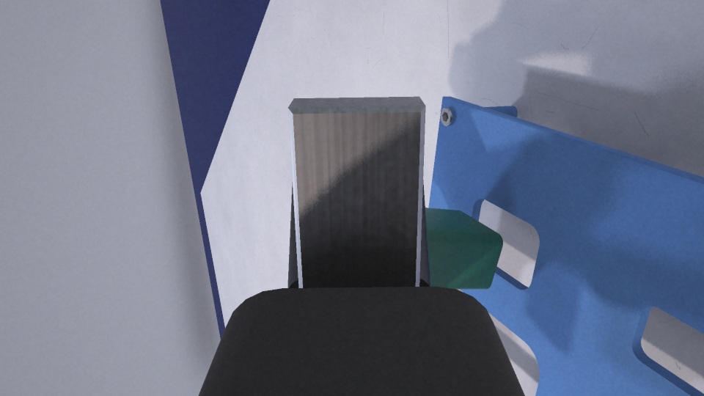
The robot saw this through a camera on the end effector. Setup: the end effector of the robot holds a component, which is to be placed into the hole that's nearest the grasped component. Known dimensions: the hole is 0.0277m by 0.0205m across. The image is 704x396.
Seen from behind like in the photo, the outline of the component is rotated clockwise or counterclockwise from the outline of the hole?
counterclockwise
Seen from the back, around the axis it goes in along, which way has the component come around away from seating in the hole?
Counterclockwise
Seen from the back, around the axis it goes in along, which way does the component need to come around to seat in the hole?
Clockwise
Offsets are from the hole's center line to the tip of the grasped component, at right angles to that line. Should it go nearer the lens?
Yes
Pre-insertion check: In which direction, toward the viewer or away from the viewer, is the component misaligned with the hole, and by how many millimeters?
Away from the viewer, 2.3 mm
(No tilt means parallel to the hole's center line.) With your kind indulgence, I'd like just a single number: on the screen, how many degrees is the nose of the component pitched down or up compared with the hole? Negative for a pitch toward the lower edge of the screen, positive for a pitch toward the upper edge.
-11°
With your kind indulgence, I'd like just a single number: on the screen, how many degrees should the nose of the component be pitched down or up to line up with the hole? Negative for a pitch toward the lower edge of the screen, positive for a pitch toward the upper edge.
+11°
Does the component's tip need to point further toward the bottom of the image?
No
